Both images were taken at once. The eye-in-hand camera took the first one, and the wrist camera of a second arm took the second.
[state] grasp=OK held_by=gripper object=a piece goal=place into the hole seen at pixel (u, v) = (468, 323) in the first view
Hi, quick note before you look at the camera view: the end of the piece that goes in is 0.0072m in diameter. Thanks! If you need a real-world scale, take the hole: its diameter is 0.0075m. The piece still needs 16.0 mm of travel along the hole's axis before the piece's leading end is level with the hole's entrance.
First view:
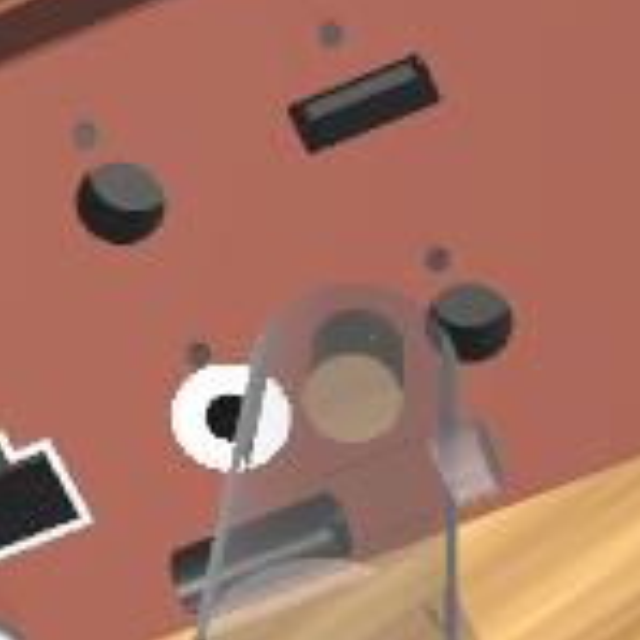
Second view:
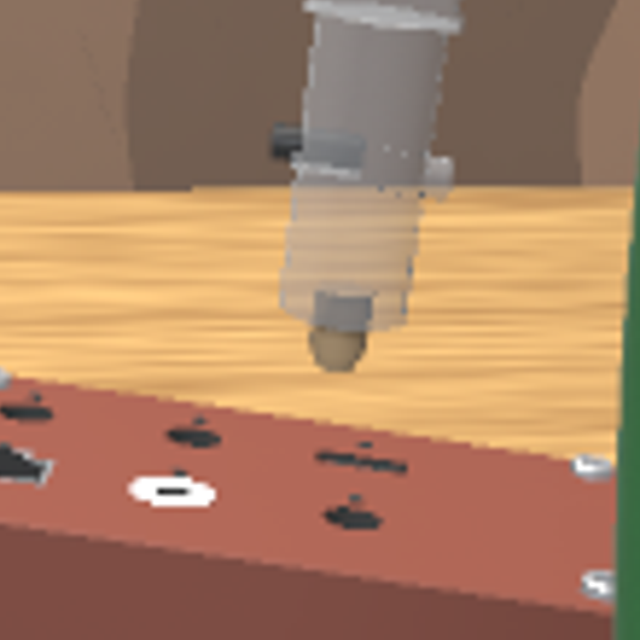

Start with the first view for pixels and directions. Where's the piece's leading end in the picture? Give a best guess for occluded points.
(359, 336)
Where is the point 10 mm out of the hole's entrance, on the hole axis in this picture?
(468, 379)
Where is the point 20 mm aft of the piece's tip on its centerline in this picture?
(345, 468)
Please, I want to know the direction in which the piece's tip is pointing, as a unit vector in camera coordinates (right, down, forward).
[0.00, -0.29, 0.96]
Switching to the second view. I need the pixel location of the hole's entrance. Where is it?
(352, 518)
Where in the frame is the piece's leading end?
(334, 367)
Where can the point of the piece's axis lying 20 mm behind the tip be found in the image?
(356, 211)
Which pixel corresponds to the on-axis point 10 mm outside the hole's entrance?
(363, 442)
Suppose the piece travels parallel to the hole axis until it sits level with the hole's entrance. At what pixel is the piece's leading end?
(317, 486)
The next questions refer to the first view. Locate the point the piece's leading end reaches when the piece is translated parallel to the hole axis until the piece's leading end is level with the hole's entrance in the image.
(368, 249)
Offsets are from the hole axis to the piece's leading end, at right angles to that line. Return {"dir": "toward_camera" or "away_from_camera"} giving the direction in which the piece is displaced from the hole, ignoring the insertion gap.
{"dir": "toward_camera"}
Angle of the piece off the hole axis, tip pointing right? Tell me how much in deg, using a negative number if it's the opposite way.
0.0
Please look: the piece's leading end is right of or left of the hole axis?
left
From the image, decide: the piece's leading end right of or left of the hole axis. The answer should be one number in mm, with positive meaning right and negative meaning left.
-8.8
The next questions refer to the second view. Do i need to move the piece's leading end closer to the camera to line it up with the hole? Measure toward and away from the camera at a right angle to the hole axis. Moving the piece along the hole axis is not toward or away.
yes
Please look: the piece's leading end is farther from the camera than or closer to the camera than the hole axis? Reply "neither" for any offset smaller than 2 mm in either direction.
farther
